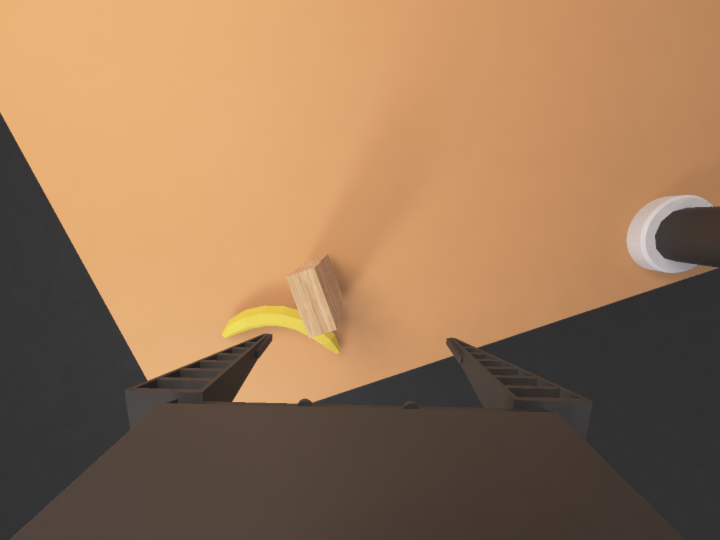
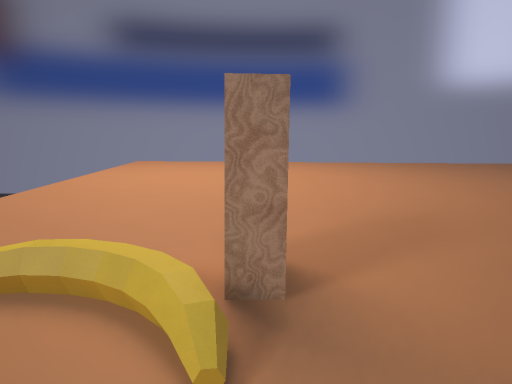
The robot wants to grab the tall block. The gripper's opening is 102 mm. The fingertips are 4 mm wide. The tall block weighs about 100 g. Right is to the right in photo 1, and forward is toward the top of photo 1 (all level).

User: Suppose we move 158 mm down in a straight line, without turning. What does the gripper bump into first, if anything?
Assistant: The tall block
